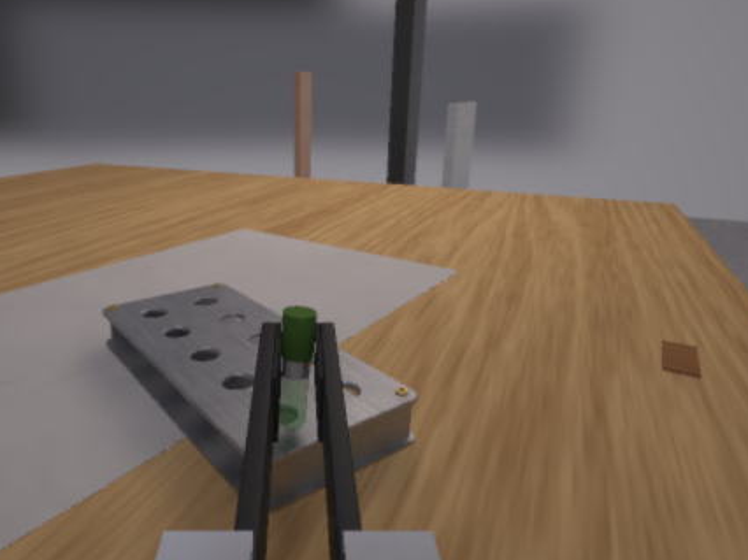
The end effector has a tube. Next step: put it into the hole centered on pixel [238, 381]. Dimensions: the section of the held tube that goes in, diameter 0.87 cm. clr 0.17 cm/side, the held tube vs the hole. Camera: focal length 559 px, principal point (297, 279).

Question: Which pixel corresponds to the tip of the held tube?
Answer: (291, 428)
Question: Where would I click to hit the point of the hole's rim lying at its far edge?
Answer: (238, 373)
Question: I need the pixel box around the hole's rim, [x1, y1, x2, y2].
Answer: [222, 373, 253, 389]
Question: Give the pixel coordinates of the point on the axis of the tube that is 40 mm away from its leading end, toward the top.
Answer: (299, 312)
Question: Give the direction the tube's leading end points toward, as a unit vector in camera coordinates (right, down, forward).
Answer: [-0.07, 0.95, 0.30]
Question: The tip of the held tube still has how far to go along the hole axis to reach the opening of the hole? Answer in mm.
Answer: 1 mm
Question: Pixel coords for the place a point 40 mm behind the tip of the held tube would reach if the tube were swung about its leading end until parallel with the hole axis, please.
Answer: (290, 313)
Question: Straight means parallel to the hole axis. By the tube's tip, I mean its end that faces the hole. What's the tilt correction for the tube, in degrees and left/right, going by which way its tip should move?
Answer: 4.0° right
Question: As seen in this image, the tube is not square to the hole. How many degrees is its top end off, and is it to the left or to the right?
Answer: 4.0 degrees, to the right
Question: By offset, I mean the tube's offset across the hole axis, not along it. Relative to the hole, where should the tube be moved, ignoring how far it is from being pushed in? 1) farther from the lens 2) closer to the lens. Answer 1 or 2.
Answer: 1
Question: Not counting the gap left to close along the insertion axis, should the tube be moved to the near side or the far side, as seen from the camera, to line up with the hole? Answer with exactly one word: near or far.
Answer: far
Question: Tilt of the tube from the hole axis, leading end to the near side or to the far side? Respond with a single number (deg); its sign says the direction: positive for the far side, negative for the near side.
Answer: -1.0
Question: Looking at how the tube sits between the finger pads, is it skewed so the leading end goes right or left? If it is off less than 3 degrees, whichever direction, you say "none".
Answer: Left
